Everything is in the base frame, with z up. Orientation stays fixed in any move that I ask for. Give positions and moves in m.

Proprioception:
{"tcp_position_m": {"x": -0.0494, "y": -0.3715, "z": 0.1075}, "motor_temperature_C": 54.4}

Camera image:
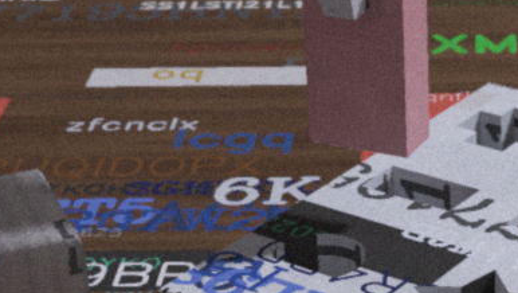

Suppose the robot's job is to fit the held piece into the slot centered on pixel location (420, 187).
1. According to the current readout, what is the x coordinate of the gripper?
-0.0494
